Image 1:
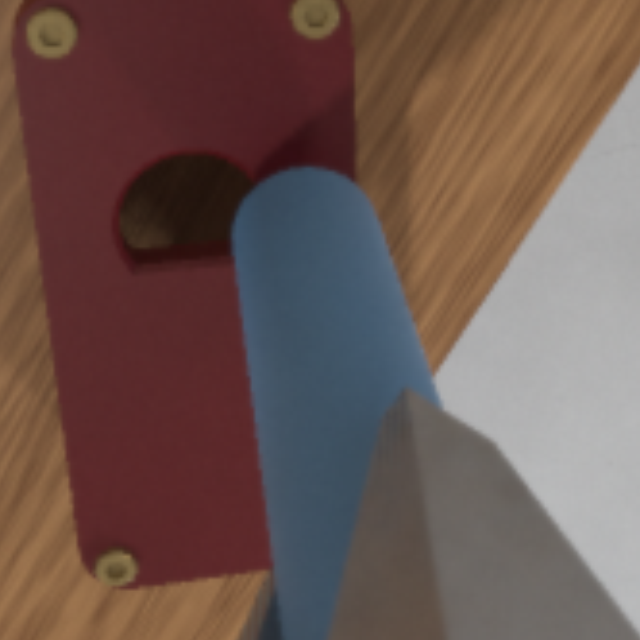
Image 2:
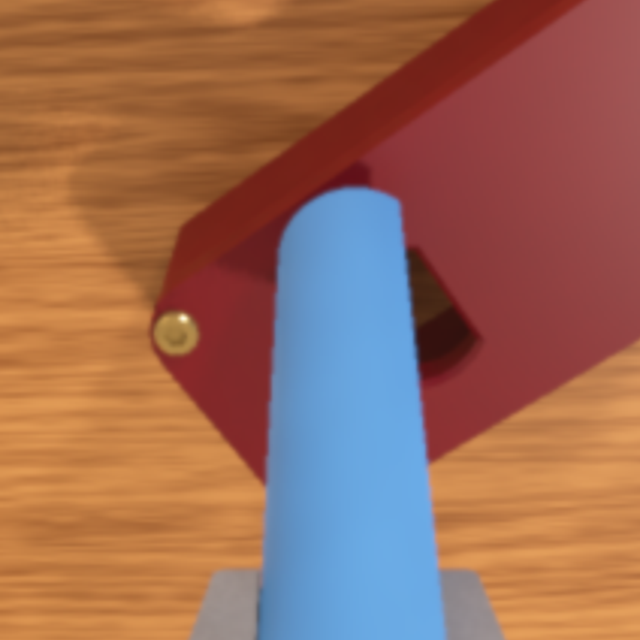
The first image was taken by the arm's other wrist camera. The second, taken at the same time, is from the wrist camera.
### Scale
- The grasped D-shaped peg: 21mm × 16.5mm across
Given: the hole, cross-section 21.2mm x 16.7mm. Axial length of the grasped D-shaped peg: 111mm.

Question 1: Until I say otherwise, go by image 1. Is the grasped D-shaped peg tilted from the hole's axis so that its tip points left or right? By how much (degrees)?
4° right
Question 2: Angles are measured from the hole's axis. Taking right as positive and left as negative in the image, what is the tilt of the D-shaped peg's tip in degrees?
4°
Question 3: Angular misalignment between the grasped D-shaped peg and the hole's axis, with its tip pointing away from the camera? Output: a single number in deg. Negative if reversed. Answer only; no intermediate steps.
2
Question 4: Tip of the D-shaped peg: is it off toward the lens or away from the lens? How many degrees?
Away from the lens, 2°
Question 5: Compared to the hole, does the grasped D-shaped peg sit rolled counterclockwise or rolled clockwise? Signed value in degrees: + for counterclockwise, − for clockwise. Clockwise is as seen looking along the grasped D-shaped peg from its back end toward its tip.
-36
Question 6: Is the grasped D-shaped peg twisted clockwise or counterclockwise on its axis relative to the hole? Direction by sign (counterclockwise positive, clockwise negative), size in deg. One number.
-36
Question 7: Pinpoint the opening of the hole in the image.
(193, 224)
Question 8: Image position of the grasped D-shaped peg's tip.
(305, 233)
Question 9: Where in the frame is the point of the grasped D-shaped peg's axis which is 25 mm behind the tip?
(323, 309)
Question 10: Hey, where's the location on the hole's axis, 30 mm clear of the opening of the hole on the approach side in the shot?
(216, 317)
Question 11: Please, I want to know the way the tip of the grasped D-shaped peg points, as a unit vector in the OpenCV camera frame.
[-0.15, -0.45, 0.88]
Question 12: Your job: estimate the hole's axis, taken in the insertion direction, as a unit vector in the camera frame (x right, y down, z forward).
[-0.22, -0.46, 0.86]
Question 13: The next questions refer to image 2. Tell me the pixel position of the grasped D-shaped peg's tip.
(353, 256)
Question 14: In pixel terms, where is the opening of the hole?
(412, 319)
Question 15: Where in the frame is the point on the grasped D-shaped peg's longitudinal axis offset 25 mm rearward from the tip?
(357, 343)
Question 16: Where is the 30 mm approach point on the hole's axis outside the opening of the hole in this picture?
(419, 413)
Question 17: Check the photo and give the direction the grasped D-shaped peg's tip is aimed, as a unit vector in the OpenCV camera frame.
[0.01, -0.62, 0.78]
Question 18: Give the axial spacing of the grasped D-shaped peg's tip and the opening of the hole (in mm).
7.1
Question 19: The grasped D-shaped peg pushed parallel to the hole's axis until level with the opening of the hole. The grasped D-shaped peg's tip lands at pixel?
(353, 238)
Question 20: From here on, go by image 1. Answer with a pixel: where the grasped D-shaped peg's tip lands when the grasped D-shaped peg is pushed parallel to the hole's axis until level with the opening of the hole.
(297, 214)
